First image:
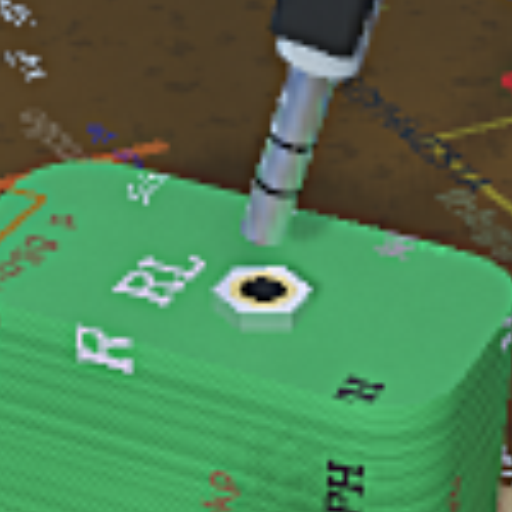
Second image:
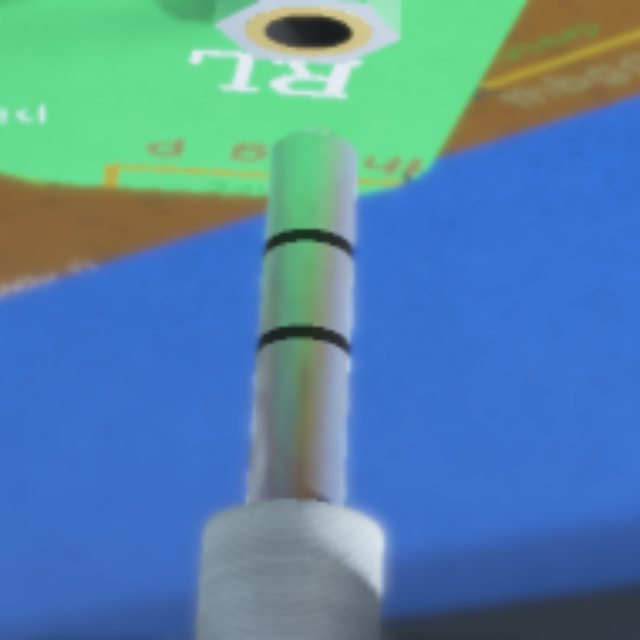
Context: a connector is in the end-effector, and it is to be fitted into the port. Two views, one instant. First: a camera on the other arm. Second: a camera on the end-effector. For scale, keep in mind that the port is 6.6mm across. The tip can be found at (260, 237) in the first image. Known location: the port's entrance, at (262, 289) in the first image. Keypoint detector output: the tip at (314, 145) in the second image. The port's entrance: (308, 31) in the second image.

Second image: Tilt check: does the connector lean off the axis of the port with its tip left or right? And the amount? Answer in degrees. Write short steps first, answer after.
Tip at (314, 145)
30 mm back along its center line: (293, 534)
If it were straight, that would be at (304, 562)
The difference has a component of 12.0 px left
At about 15.21 px/mm, that's 12.0 / 15.21 = 0.8 mm
Its tail end leans asin(0.8 / 30) = 2° that way, so its tip points right
So: 2 degrees right
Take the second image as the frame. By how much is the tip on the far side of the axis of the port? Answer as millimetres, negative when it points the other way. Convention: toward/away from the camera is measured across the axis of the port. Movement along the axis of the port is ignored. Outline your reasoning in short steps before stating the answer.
The second image: tip at (314, 145), port at (308, 31)
The first image: tip at (260, 237), port at (262, 289)
Let g be the gap along the axis, d the offset away from the second image's camera, and s the offset to the right in the second image
s ≈ 0.7 mm
In the second image it looks 8.2 mm out along the axis: 0.92 g + 0.39 d = 8.2
In the first image it looks -0.5 mm across the axis (right is positive): -0.95 d - 0.3 s = -0.5
Solving: g = 8.8 mm, d = 0.3 mm
So: 0.3
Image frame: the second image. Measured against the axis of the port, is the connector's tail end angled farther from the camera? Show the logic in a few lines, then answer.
If it were straight, the connector would be seen about 71° from end-on
It's seen about 57° from end-on
Its tail end leans 71 - 57 = 14° closer to the camera, so its tip points farther from the camera
So: No
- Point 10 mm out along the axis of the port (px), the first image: (264, 228)
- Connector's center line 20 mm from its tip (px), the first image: (298, 117)
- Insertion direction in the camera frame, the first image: [0.01, 0.83, 0.56]
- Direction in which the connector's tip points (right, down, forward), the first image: [-0.22, 0.77, 0.60]
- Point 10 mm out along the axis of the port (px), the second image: (305, 158)
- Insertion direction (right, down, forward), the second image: [-0.01, -0.94, 0.34]
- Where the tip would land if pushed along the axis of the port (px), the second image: (317, 33)
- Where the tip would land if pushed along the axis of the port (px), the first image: (258, 291)
